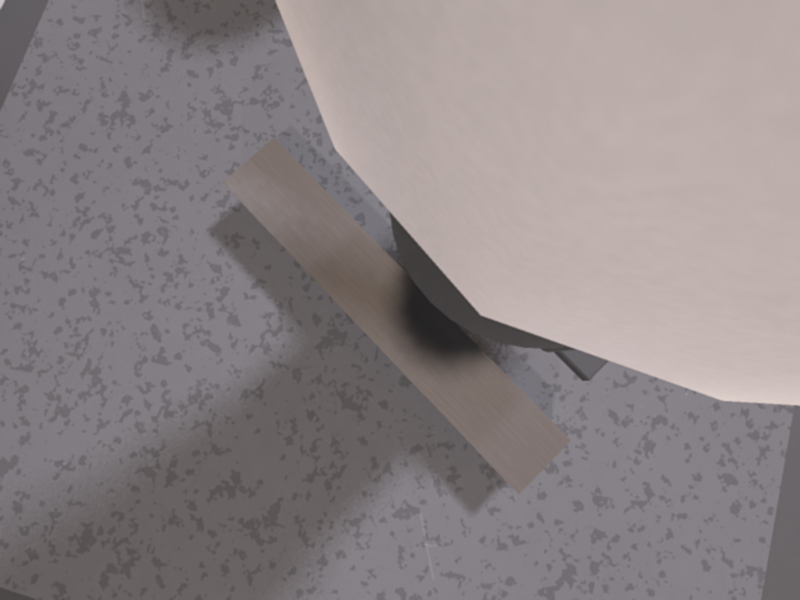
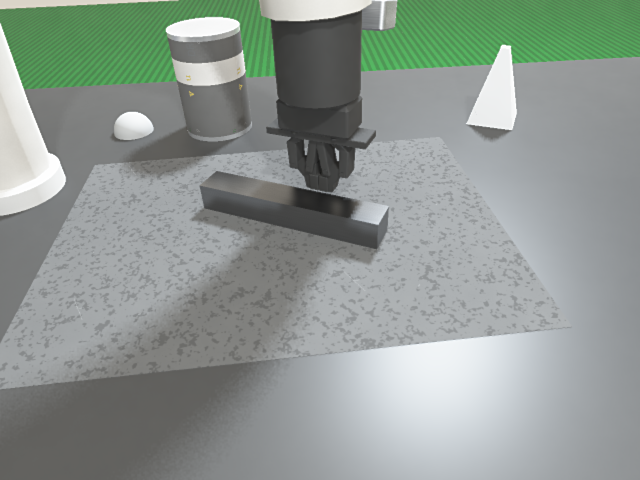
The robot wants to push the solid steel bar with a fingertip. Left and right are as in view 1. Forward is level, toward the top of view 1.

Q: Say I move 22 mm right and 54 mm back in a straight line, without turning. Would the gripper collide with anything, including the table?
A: Yes.
